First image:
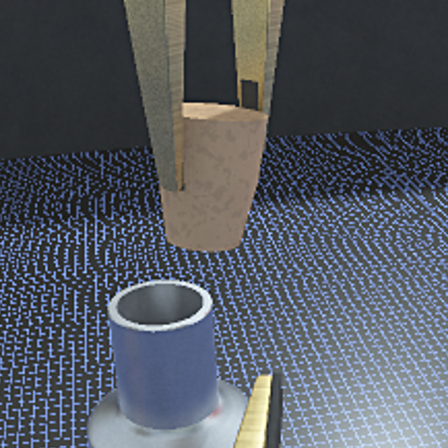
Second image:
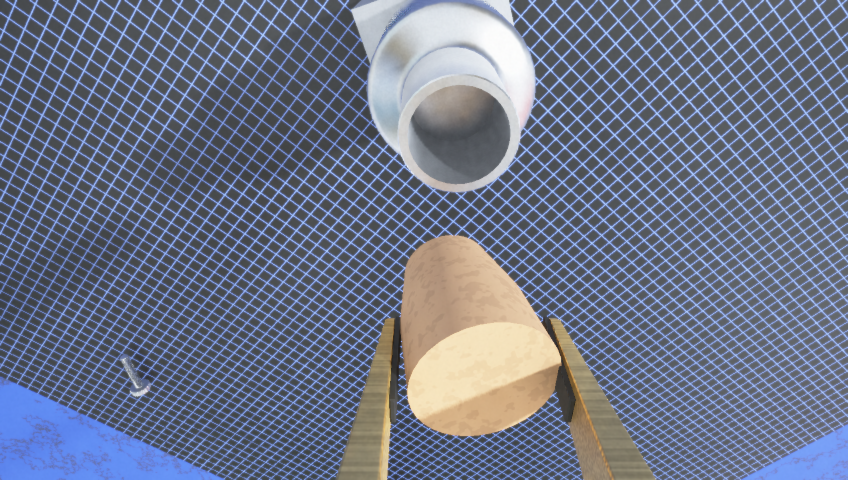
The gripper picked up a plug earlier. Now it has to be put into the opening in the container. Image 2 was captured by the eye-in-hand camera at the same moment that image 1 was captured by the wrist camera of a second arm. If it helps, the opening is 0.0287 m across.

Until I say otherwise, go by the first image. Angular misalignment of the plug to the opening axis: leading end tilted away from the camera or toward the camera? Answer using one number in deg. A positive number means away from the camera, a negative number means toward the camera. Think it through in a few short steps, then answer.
If it were straight, the plug would be seen about 66° from end-on
It's seen about 72° from end-on
Its rear end leans 72 - 66 = 6° away from the camera, so its leading end points toward the camera
So: -6

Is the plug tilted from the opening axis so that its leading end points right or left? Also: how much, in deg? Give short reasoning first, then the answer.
Leading end at (203, 239)
30 mm back along its center line: (211, 137)
If it were straight, that would be at (198, 139)
The difference has a component of 13.3 px right
At about 3.62 px/mm, that's 13.3 / 3.62 = 3.7 mm
Its rear end leans asin(3.7 / 30) = 7° that way, so its leading end points left
So: left, 7 deg

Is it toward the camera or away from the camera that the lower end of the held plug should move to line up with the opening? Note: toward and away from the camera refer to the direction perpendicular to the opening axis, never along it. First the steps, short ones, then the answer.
The first image: leading end at (203, 239), opening at (159, 303)
The second image: leading end at (446, 271), opening at (458, 137)
Let g be the gap along the axis, d the offset away from the first image's camera, and s the offset to the right in the first image
s ≈ 14.6 mm
In the first image it looks 17.2 mm out along the axis: 0.88 g + 0.47 d - 0.01 s = 17.2
In the second image it looks -8.9 mm across the axis (right is positive): 0.84 d + 0.55 s = -8.9
Solving: g = 30.5 mm, d = -20.2 mm
So: away

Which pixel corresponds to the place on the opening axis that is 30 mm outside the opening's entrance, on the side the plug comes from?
(152, 218)

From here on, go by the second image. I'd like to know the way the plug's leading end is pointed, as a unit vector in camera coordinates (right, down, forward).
[-0.16, -0.52, 0.84]

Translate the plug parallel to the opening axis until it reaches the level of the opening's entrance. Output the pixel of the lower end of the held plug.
(442, 215)

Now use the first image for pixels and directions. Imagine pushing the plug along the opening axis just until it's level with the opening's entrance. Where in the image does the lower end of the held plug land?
(208, 331)

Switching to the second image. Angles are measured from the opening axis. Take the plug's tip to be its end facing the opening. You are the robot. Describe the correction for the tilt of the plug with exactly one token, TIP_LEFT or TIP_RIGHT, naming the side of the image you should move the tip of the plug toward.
TIP_RIGHT

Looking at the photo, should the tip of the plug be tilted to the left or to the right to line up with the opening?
To the right.
